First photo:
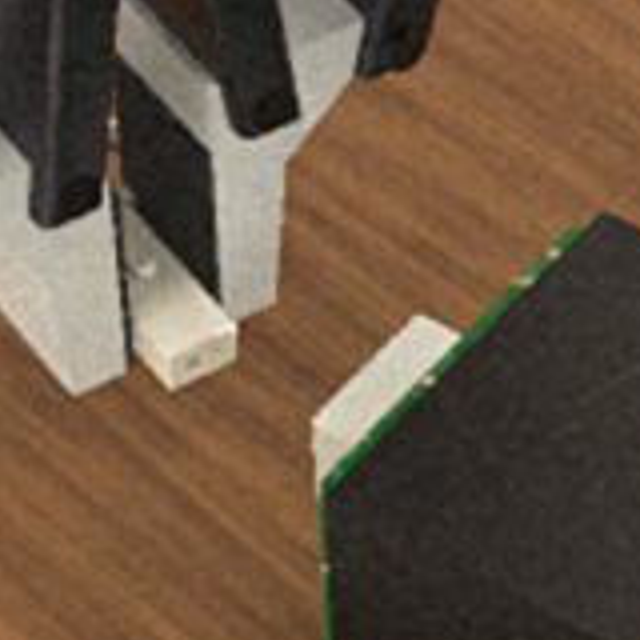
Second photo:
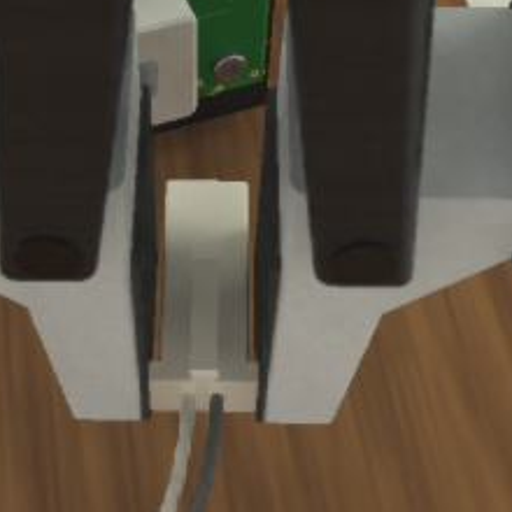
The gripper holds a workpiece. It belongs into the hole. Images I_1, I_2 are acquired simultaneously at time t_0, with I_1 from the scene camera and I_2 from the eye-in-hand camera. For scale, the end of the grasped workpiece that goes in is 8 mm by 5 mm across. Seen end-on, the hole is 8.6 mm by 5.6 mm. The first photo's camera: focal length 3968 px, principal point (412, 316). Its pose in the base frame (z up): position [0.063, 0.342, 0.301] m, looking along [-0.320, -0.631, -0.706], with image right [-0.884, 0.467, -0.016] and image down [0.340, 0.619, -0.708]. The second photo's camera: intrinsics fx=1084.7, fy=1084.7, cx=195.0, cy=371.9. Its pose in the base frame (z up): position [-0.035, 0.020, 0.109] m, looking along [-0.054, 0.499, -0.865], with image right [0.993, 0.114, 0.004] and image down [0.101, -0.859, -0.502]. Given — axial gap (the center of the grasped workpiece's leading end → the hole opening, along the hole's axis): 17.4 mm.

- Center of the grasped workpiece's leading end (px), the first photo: (203, 358)
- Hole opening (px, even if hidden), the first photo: (367, 415)
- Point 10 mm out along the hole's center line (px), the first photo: (285, 373)
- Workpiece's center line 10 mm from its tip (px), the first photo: (151, 298)
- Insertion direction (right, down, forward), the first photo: [0.81, 0.40, -0.42]
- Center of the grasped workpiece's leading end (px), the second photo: (206, 195)
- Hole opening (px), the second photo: (120, 88)
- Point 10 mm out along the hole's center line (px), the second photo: (150, 155)
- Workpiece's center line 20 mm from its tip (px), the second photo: (203, 367)
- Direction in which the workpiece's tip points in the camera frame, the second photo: [0.02, -0.86, 0.51]
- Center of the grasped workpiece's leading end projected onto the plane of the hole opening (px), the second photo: (150, 75)
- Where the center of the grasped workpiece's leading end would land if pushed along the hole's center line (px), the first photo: (346, 432)
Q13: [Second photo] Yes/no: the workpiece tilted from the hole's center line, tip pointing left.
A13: No
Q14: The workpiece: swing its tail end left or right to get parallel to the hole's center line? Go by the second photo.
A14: Right
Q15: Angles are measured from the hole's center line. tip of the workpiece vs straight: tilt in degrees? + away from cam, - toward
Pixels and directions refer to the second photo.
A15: +6°
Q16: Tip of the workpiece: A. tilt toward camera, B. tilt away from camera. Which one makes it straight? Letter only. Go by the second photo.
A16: A
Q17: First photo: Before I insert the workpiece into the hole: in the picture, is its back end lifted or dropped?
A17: Lifted
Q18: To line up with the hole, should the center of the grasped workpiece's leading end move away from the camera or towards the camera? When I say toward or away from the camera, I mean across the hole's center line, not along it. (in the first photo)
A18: Away
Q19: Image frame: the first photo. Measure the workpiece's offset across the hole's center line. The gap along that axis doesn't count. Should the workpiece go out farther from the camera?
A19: Yes
